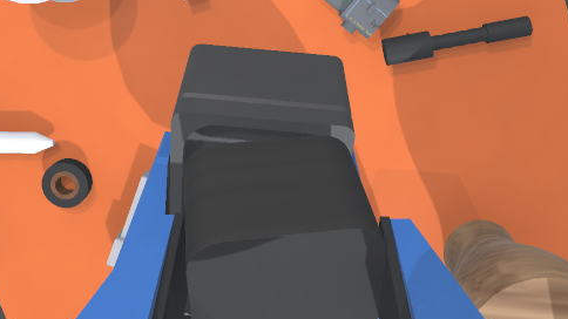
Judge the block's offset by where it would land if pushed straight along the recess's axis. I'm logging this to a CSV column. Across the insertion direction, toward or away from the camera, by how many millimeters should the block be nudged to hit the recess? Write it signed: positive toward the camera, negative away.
-11.2
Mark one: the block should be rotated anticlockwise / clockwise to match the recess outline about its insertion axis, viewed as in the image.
clockwise
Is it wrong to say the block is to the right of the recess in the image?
No
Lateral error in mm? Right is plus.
2.5 mm
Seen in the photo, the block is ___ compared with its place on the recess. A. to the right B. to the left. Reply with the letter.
A
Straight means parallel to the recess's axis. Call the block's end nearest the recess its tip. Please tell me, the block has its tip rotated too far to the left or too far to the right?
Too far to the left.
